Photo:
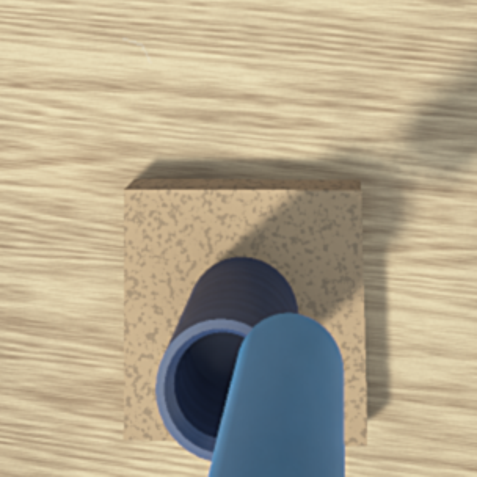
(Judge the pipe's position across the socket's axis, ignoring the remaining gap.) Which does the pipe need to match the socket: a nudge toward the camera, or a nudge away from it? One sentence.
It needs a nudge away from the camera.
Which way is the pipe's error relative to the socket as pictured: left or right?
Right
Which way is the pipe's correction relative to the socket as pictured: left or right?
Left
